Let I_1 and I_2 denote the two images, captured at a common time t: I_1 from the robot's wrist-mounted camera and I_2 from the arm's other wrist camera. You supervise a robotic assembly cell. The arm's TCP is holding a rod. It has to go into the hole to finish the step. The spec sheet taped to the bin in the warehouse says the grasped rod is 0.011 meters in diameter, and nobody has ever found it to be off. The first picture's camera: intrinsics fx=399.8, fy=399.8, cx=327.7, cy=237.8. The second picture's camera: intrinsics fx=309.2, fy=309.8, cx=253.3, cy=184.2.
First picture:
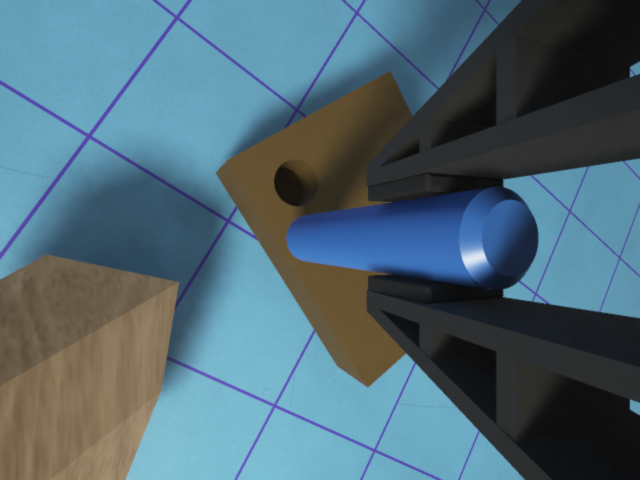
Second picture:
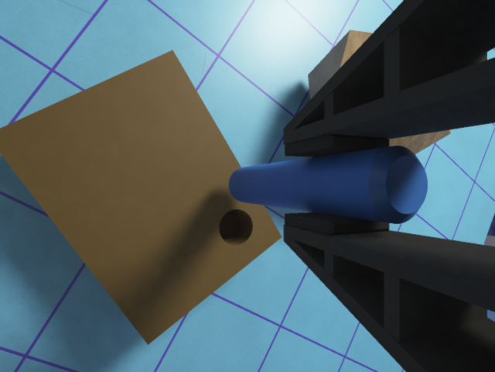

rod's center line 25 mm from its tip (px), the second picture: [281, 184]
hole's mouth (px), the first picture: [296, 182]
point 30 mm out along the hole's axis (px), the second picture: [278, 242]
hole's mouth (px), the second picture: [236, 227]
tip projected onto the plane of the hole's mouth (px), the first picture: [297, 238]
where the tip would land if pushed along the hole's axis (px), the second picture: [236, 184]
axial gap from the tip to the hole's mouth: 6.9 mm
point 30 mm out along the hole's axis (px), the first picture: [348, 162]
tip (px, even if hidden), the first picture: [306, 238]
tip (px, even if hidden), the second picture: [243, 184]
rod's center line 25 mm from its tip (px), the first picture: [353, 238]
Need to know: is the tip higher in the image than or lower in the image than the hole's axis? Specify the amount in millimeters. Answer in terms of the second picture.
higher, 14.0 mm
